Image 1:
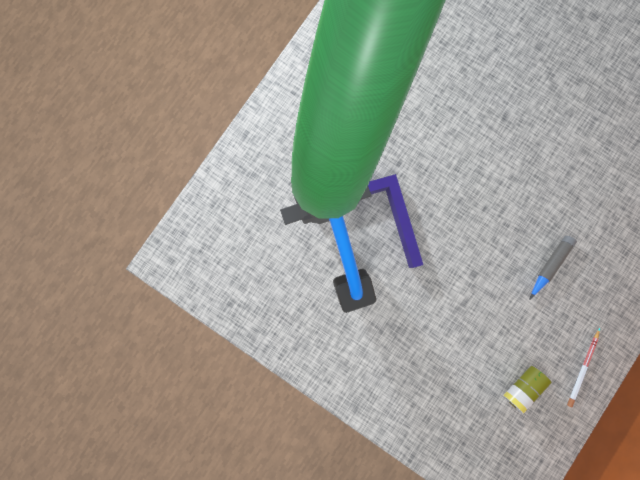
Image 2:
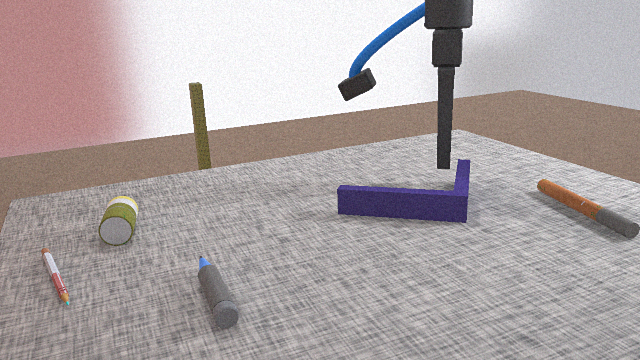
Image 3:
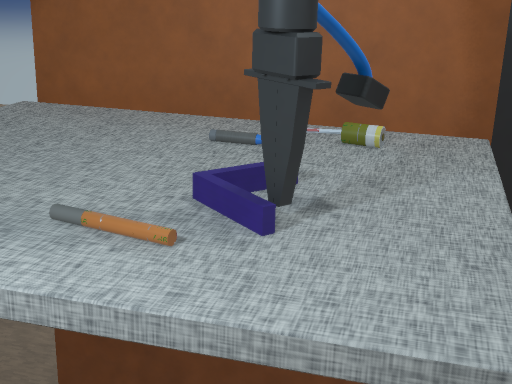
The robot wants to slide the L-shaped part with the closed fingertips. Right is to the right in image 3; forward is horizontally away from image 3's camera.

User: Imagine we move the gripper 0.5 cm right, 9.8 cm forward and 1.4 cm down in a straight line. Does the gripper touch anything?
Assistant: No.
